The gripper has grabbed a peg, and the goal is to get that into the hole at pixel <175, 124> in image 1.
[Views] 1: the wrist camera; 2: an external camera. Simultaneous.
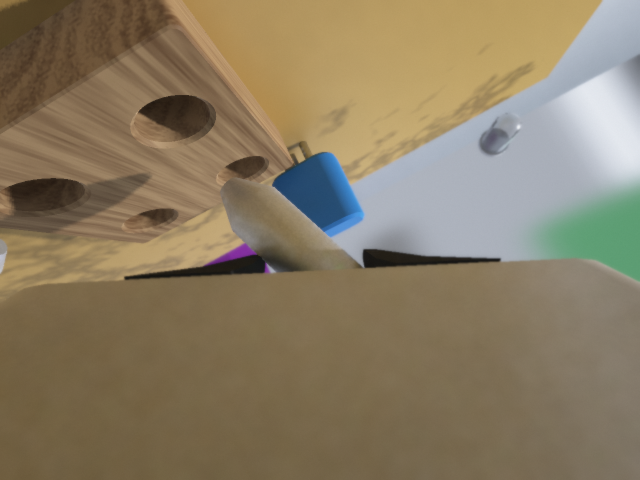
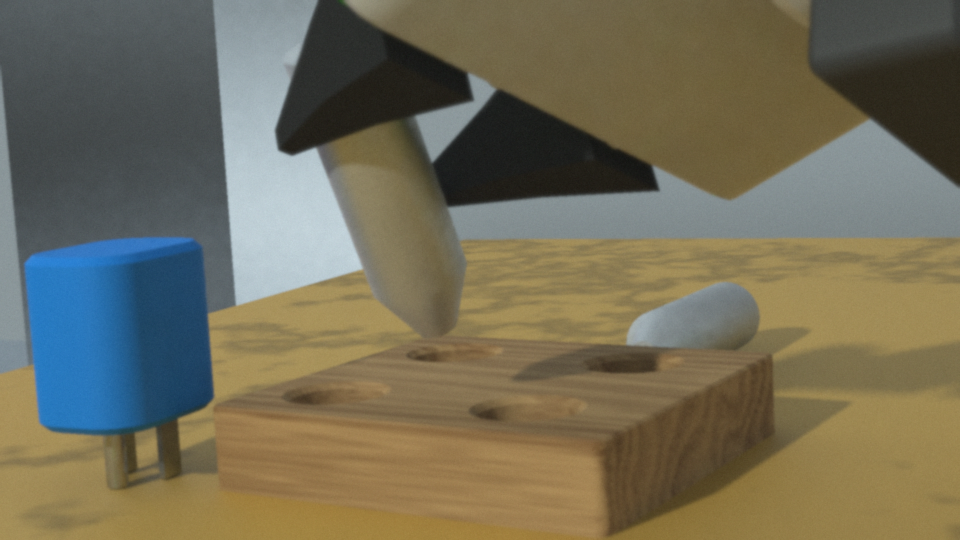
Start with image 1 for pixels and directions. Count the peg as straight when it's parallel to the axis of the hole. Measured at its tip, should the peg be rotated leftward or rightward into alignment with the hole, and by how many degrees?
Rightward, 22°

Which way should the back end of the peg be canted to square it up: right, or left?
It should be canted left.

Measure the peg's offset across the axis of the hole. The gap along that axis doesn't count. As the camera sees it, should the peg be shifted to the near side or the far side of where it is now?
the near side

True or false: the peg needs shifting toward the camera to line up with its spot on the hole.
True

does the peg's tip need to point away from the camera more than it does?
no

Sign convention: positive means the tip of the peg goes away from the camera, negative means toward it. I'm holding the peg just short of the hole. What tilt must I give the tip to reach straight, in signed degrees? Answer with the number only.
-4

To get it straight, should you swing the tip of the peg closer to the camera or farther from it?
closer

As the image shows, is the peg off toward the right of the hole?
Yes
